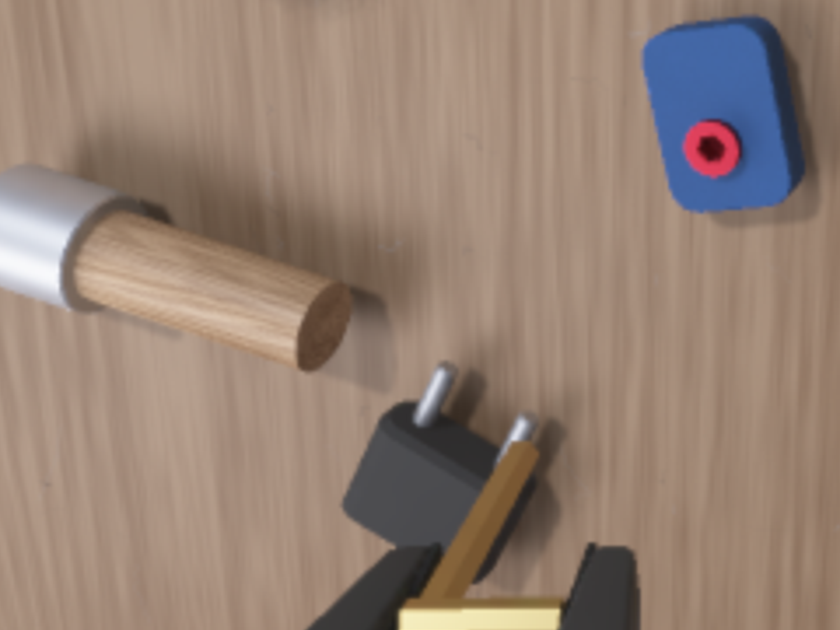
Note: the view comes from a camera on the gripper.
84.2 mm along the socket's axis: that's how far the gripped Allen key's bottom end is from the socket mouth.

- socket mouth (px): (711, 149)
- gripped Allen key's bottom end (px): (522, 453)
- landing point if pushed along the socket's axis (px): (738, 236)
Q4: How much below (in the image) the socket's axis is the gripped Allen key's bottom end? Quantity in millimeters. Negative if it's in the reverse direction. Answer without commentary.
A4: 16
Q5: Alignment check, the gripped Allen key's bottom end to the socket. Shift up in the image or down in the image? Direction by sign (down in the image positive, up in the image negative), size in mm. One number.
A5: -16
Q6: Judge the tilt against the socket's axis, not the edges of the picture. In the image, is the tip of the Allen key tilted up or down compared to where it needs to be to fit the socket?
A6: down
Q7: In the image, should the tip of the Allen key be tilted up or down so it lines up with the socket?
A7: up
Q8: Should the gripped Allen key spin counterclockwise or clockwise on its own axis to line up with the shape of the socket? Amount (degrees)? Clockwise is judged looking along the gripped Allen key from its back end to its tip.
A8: Unclear from this view: probably between 15 degrees clockwise and 19 degrees counterclockwise. A closer look or another angle would help.
